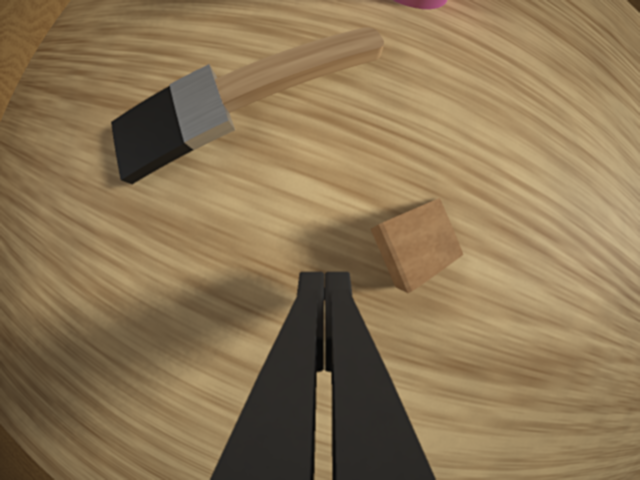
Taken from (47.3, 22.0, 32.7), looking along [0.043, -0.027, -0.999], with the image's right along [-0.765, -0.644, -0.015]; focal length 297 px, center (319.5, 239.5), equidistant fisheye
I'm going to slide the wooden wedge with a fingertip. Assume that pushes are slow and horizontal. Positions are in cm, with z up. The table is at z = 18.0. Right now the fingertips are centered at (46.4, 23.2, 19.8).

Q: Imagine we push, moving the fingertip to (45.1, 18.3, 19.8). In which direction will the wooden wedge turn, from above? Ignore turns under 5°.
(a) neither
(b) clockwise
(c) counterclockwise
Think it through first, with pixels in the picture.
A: The push goes from (324, 289) to (416, 223).
In the picture, it goes mostly right.
The center of mass is at (413, 245). Projected to the push's height, it's at (420, 245).
The push's line passes above the center of mass.
Pushing right, above the center of mass, turns it clockwise.
Answer: b

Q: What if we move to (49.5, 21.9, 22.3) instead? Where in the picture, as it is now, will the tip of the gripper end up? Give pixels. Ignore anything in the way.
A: (280, 210)
